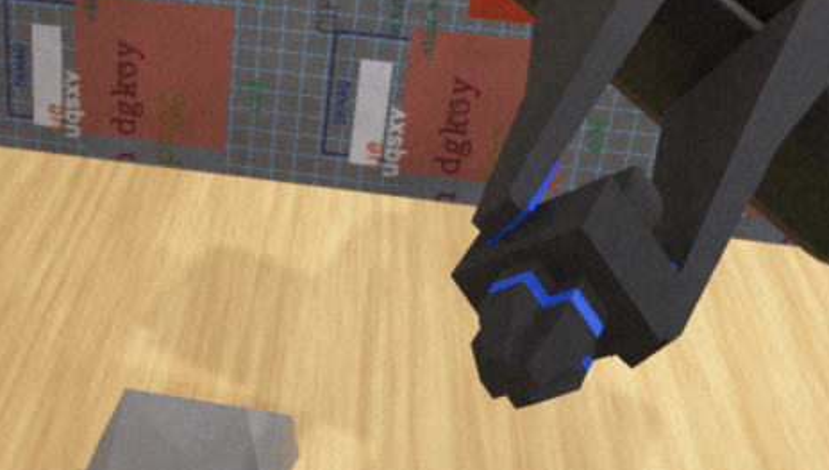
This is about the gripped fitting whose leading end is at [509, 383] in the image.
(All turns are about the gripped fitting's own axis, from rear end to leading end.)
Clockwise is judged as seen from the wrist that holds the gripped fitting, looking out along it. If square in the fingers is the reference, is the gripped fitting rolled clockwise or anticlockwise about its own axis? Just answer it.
anticlockwise
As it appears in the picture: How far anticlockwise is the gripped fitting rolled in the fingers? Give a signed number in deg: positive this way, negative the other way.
-16
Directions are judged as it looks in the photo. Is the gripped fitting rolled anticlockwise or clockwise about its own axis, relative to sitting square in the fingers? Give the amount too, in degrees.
16° clockwise
